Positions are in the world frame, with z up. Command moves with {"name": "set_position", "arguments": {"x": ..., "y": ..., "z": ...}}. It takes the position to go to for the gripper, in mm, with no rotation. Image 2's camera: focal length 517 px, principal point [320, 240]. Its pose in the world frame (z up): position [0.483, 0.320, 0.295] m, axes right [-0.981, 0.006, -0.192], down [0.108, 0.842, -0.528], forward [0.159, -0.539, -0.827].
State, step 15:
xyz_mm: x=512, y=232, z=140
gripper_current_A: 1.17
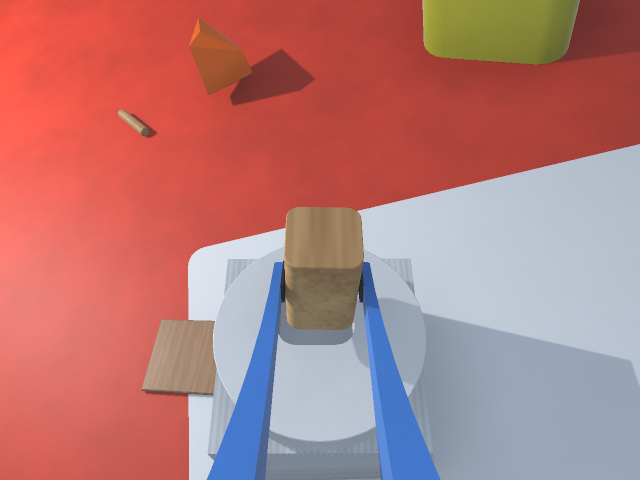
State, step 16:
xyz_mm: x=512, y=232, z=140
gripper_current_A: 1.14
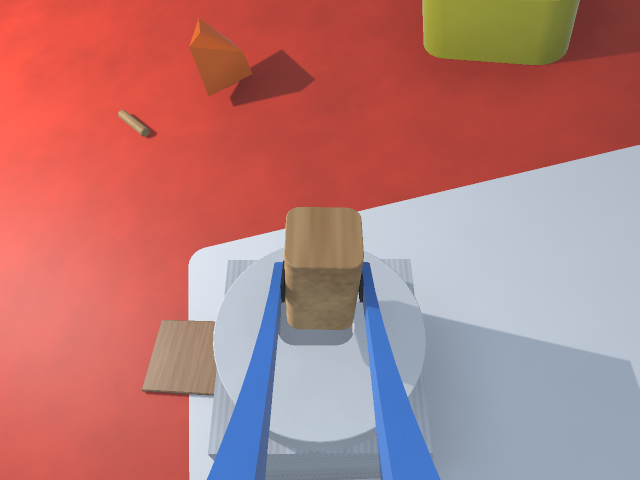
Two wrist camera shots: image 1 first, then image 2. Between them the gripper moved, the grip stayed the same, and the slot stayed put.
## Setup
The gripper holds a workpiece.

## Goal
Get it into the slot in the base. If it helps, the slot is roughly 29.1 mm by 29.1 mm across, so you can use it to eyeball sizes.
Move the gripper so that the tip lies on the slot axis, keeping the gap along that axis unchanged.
{"name": "set_position", "arguments": {"x": 514, "y": 232, "z": 140}}
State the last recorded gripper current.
1.14 A
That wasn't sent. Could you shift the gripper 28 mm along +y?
{"name": "set_position", "arguments": {"x": 512, "y": 260, "z": 140}}
